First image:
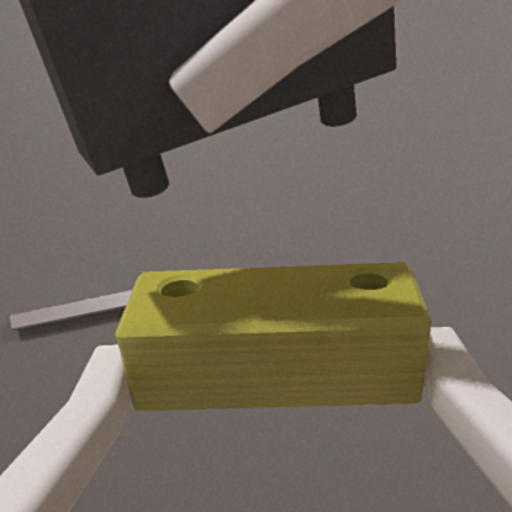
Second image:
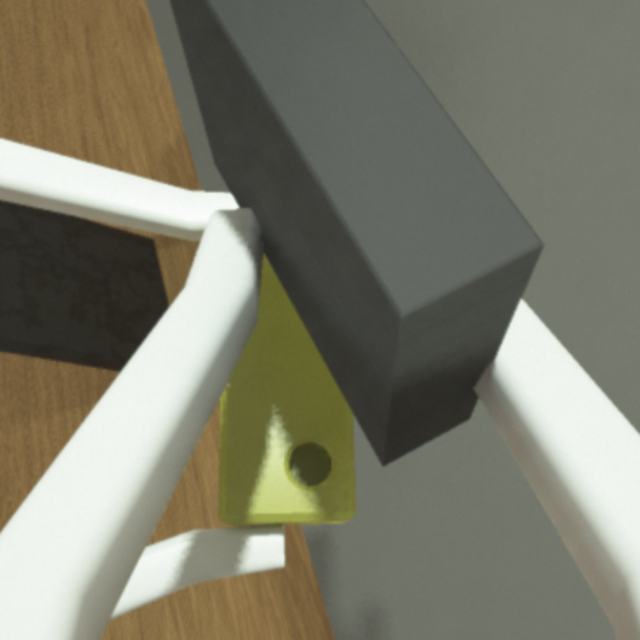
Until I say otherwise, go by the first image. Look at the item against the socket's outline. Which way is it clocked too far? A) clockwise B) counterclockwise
B
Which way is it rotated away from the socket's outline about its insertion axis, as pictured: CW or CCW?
CCW
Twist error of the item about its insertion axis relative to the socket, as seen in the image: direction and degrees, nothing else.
counterclockwise 26.5°
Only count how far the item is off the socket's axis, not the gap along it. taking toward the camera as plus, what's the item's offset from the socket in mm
-4 mm
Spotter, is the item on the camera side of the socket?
No
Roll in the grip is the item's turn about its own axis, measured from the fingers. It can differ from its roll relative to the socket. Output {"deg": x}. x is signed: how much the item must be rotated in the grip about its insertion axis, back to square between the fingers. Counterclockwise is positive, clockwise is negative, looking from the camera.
{"deg": -26.5}
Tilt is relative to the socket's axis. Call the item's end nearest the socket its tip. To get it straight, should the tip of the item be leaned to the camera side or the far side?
Lean it 3.7° to the camera side.
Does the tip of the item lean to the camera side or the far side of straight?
It leans to the far side, by 3.7°.
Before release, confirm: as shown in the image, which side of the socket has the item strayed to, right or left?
Left
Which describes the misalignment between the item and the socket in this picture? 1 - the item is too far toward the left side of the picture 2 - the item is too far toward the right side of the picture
1
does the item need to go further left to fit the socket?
no
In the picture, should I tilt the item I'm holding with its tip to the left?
Yes
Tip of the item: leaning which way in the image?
Right
